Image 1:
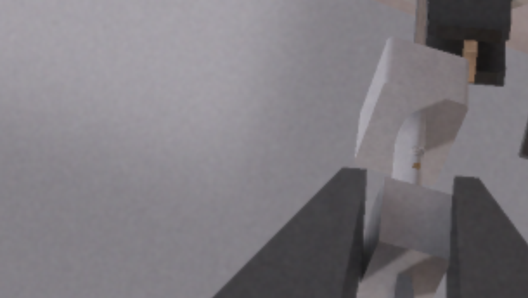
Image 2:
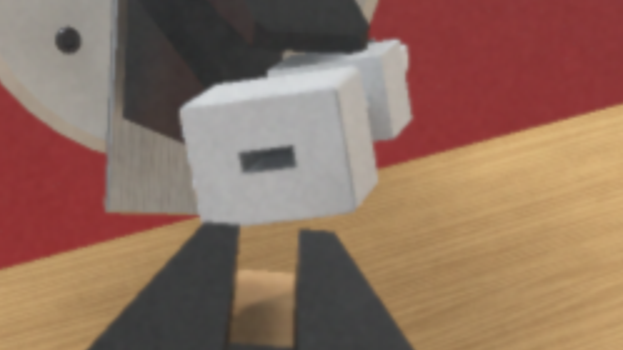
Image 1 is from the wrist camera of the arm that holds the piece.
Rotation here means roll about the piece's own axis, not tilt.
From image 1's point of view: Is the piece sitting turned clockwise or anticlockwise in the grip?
Clockwise

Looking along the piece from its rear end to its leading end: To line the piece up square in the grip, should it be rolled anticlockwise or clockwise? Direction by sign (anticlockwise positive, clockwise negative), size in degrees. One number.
+15

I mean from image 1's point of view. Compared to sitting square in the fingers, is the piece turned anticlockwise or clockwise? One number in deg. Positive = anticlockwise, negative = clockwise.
-15

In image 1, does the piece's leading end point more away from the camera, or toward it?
Away
